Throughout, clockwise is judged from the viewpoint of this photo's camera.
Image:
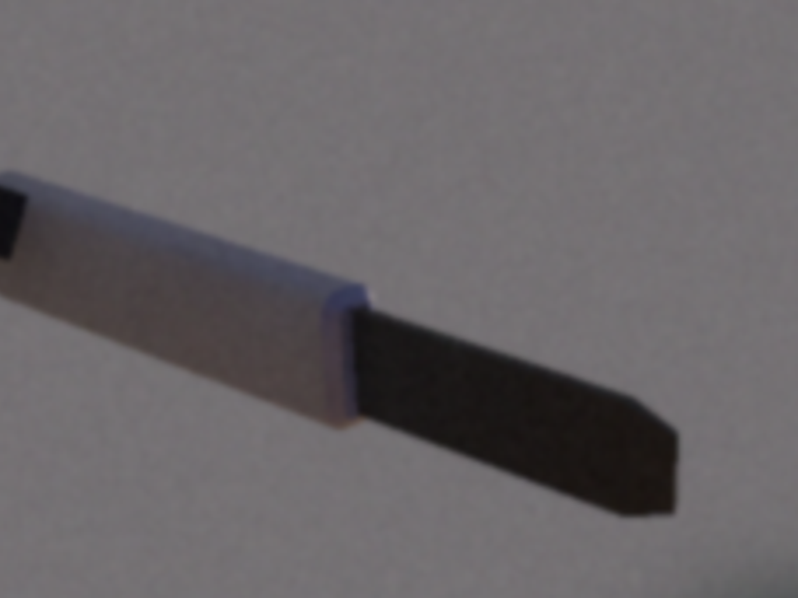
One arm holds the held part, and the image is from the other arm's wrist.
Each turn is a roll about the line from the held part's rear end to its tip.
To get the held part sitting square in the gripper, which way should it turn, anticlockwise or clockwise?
Clockwise
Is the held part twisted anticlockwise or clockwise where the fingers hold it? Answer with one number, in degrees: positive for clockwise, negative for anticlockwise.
-30.8
